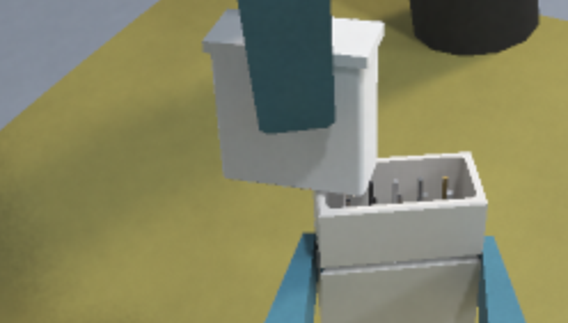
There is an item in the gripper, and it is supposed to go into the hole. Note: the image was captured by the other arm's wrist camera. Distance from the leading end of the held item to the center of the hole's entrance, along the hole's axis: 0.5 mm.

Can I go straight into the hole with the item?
Not yet. Roll the item 20 degrees counterclockwise, as seen from its back end. Shift the item 16 mm right and 3 mm to the near side. Then push it straight in.
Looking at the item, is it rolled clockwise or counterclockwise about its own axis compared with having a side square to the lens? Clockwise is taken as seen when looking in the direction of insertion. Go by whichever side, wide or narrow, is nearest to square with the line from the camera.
clockwise
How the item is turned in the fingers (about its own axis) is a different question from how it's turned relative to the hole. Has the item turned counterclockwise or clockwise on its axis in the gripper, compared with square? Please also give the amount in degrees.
20 degrees clockwise
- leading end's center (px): (300, 169)
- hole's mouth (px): (397, 181)
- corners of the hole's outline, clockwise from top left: (320, 165), (464, 155), (478, 197), (326, 209)
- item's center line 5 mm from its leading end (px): (299, 144)
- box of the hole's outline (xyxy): [320, 155, 478, 209]
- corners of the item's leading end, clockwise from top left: (242, 143), (378, 159), (363, 197), (221, 179)
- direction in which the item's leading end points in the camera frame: [-0.02, 0.76, 0.65]
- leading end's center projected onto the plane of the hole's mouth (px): (300, 171)
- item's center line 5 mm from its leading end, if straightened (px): (299, 144)
